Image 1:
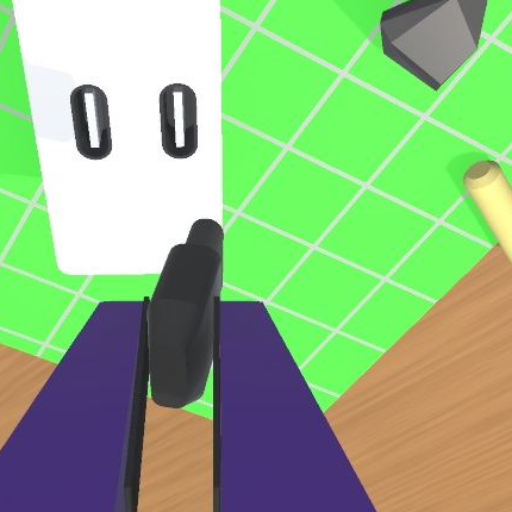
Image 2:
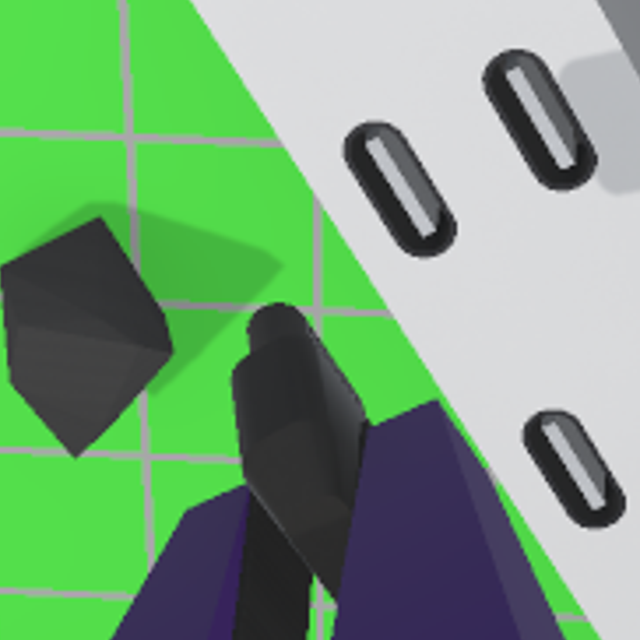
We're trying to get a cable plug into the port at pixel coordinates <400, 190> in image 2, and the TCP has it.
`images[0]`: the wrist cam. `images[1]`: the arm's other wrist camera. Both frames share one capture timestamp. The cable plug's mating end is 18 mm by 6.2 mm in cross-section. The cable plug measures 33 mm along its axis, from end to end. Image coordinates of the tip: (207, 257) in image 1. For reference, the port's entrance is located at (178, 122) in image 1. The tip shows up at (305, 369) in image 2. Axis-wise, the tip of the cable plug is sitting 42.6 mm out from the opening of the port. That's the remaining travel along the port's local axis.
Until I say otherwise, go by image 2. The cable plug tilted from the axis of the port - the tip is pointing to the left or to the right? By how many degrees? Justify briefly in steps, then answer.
Tip at (305, 369)
30 mm back along its center line: (338, 535)
If it were straight, that would be at (269, 537)
The difference has a component of 68.0 px to the right
At about 11.08 px/mm, that's 68.0 / 11.08 = 6.1 mm
Its rear end leans asin(6.1 / 30) = 12° that way, so its tip points to the left
Answer: left, 12 deg
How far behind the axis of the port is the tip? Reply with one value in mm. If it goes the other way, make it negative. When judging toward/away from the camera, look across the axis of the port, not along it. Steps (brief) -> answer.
Image 2: tip at (305, 369), port at (400, 190)
Image 1: tip at (207, 257), port at (178, 122)
Let g be the gap along the axis, d the offset away from image 2's camera, and s the offset to the right in image 2
s ≈ -6.7 mm
In image 2 it looks 20.0 mm out along the axis: 0.43 g + 0.9 d + 0.03 s = 20.0
In image 1 it looks 25.1 mm out along the axis: 0.55 g - 0.68 d - 0.48 s = 25.1
Solving: g = 42.5 mm, d = 2.2 mm
Answer: 2.2
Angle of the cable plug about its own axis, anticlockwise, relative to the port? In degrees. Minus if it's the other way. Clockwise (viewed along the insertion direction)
-1
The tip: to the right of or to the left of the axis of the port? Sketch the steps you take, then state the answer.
Tip at (305, 369), port at (400, 190)
Gap along the axis ≈ 42.6 mm
Pushed straight in, it lands at (344, 195)
Its miss has a component of 54.1 px to the left
Scale that way ≈ 8.1 px/mm
Offset = 54.1 / 8.1 = 6.7 mm
Answer: left
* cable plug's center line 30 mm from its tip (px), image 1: (172, 363)
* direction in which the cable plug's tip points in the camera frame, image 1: [0.18, -0.56, 0.81]
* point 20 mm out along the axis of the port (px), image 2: (388, 264)
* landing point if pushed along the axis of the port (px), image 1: (208, 131)
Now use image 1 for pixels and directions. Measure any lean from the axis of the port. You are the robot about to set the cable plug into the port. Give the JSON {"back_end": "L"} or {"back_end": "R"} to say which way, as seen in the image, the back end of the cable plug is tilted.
{"back_end": "L"}
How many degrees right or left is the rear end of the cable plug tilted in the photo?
11° left.
